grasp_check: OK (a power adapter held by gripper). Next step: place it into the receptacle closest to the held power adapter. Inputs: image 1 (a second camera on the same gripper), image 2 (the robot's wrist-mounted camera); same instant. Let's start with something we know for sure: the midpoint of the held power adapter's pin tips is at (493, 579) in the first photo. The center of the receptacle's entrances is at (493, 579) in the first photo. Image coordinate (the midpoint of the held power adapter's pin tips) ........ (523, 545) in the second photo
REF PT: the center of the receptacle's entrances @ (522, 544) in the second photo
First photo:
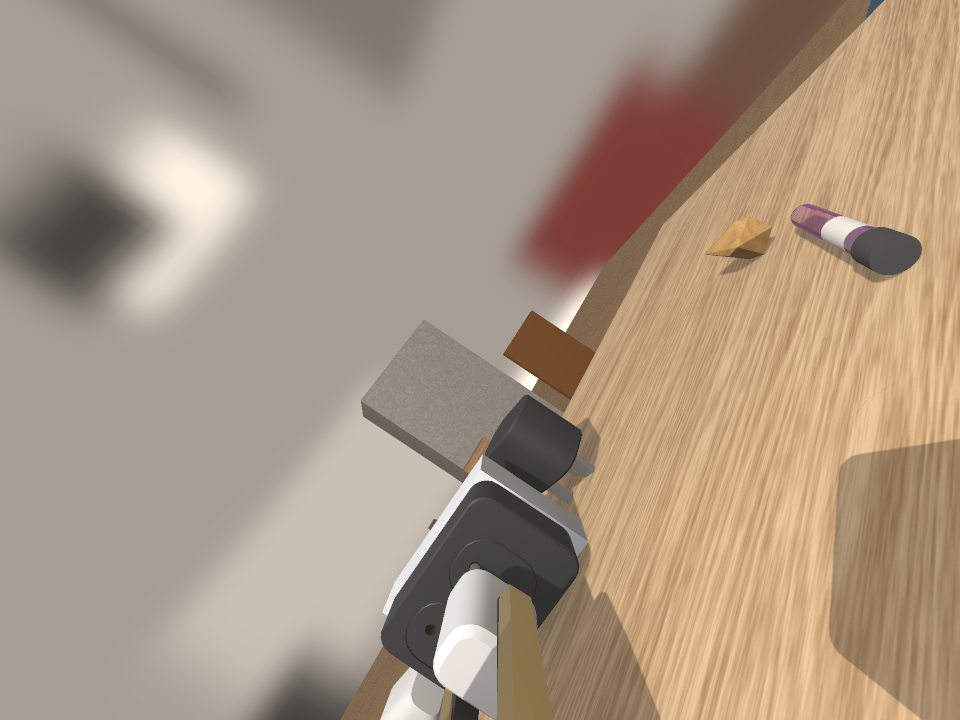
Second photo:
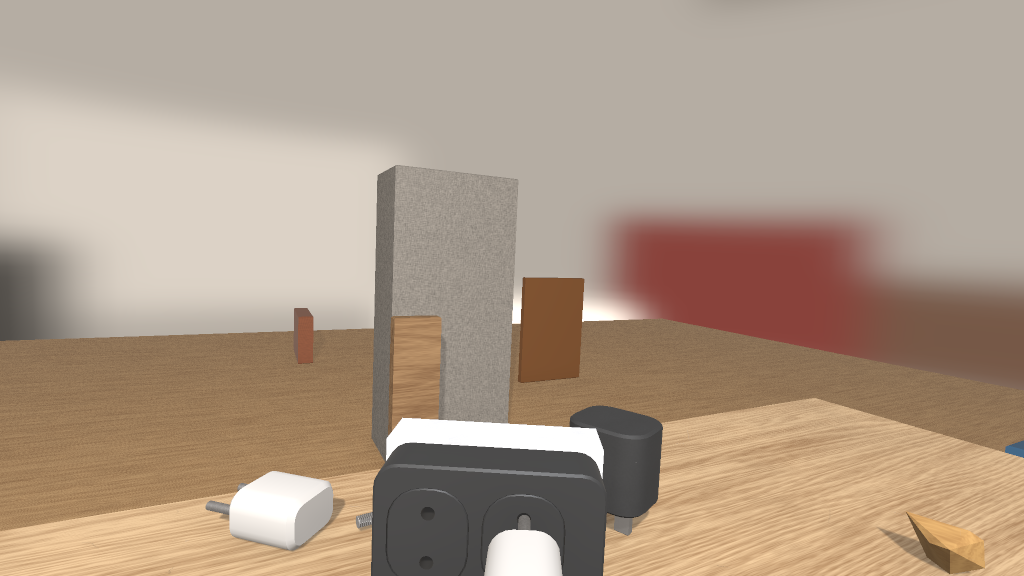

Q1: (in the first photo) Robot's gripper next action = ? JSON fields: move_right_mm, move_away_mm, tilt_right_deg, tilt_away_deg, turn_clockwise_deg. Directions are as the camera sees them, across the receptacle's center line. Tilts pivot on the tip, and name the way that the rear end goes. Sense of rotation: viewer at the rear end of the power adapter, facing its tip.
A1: {"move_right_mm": -0.2, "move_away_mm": 0.4, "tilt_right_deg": 1, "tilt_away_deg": 1, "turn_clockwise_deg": 1}

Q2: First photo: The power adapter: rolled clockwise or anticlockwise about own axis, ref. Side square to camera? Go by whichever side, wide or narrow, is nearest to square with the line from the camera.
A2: clockwise
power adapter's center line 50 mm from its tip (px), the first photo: (487, 672)
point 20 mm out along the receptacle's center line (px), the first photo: (492, 610)
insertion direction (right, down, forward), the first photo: [0.05, -0.08, 1.00]
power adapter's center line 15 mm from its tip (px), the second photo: (523, 570)
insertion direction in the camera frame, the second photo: [0.04, -0.08, 1.00]
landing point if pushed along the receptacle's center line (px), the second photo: (523, 544)
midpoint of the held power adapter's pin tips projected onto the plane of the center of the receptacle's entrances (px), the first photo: (493, 579)

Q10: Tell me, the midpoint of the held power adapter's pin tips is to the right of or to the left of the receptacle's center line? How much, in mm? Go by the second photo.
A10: 0 mm
